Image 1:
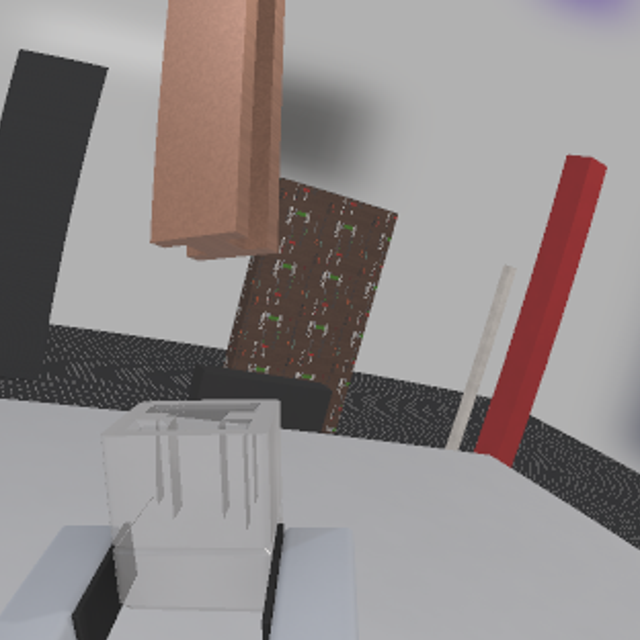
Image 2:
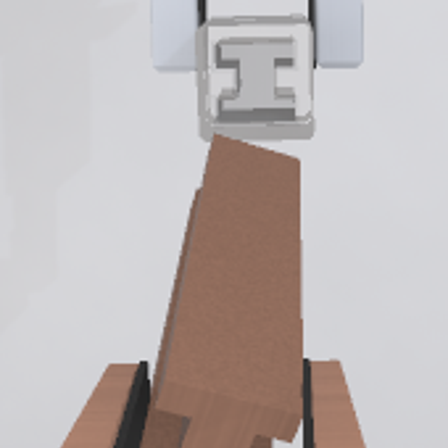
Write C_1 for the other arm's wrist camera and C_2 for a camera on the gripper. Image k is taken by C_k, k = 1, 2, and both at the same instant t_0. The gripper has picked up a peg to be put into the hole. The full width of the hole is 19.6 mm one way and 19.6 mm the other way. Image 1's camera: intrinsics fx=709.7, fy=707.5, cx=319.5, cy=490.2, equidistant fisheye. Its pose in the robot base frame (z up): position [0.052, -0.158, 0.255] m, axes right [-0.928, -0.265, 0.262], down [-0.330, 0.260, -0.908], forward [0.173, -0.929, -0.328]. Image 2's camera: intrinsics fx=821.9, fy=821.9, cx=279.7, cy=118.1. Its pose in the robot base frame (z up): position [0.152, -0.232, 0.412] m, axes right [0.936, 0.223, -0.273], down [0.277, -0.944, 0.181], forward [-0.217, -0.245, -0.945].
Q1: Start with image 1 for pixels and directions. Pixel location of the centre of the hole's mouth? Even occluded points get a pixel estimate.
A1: [196, 415]
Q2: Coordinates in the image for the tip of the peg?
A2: [215, 247]
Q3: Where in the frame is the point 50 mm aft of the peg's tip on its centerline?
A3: [226, 34]
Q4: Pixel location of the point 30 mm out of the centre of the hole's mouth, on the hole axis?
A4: [190, 252]
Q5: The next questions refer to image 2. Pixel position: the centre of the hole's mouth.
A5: [255, 83]
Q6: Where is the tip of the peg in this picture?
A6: [244, 183]
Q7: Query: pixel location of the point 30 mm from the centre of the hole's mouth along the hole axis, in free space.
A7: [250, 105]
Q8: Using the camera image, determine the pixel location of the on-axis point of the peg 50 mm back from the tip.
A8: [227, 334]
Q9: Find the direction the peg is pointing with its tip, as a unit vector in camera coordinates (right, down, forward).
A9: [0.01, -0.41, 0.91]
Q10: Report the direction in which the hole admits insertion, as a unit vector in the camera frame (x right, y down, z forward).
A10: [0.01, -0.20, 0.98]
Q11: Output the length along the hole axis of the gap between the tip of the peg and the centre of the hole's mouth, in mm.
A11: 31.0 mm
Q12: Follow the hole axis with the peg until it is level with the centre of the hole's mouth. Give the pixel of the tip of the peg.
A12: [250, 149]
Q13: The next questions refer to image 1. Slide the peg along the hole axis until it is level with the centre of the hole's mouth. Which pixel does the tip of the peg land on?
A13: [220, 397]
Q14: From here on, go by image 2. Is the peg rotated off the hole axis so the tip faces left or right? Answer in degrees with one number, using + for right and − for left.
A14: 1
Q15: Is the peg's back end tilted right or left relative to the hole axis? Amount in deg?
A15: left, 1 deg
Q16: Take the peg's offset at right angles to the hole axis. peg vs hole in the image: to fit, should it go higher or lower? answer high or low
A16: high
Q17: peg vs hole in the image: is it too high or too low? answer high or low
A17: low
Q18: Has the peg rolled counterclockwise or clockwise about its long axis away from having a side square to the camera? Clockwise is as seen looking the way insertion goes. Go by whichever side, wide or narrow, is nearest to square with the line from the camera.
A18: clockwise
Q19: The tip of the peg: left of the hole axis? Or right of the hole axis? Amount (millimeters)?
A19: left, 1.4 mm
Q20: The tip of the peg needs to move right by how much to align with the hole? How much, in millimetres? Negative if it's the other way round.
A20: 1.4
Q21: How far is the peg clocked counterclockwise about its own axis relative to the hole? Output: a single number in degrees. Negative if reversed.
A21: -19
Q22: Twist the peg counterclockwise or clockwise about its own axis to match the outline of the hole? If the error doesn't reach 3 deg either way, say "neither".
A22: counterclockwise
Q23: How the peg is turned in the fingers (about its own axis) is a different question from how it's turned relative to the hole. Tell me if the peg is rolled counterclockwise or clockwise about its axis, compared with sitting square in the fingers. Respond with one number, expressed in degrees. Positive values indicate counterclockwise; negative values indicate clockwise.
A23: -19
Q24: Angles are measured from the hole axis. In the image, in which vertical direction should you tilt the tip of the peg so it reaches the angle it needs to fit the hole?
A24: Down
